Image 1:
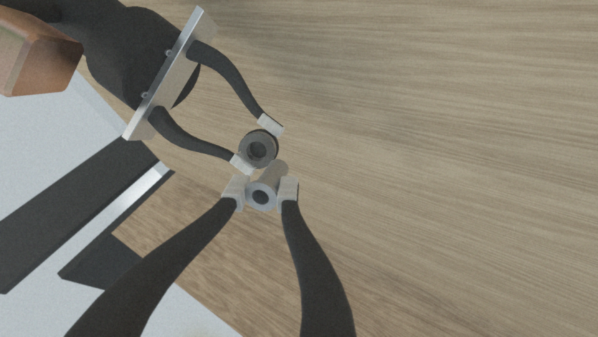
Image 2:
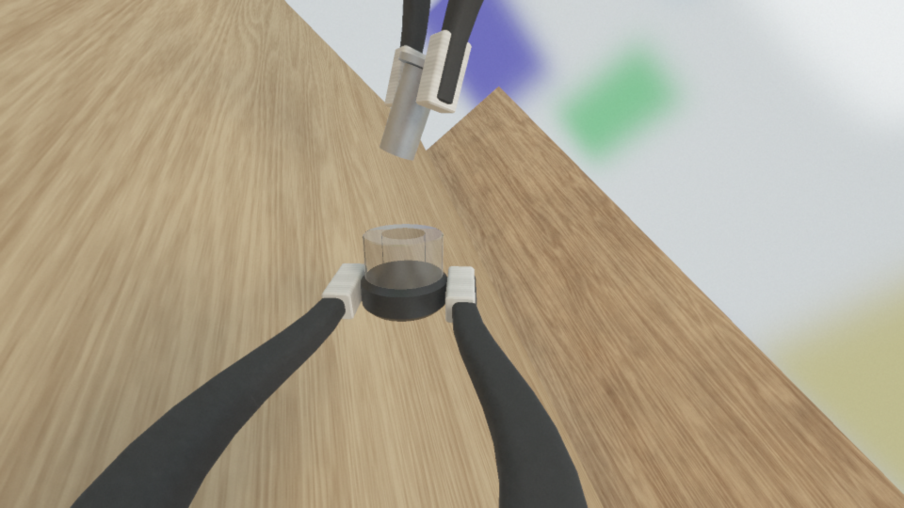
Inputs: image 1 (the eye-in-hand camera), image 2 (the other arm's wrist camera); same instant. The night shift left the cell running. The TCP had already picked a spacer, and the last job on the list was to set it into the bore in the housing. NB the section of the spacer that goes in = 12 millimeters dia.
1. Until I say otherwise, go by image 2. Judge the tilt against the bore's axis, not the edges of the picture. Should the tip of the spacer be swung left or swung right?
It should be swung right.
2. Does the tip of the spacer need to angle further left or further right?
Further right
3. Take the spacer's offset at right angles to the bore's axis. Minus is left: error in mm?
-1.3 mm
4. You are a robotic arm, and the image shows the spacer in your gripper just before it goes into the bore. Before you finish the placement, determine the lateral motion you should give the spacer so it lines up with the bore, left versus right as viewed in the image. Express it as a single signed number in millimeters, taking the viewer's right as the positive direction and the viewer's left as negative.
+1.3 mm
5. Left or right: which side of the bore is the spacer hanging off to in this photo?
left
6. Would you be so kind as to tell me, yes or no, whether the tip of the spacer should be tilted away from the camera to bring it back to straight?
No
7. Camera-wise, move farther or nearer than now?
Nearer
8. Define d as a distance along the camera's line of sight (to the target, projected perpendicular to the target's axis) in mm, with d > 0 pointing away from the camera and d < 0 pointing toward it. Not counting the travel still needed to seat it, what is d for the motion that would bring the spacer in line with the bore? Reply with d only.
-17.3
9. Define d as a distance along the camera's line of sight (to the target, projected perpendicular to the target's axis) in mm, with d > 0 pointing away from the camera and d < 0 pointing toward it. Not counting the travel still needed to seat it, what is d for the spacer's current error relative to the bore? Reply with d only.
17.3
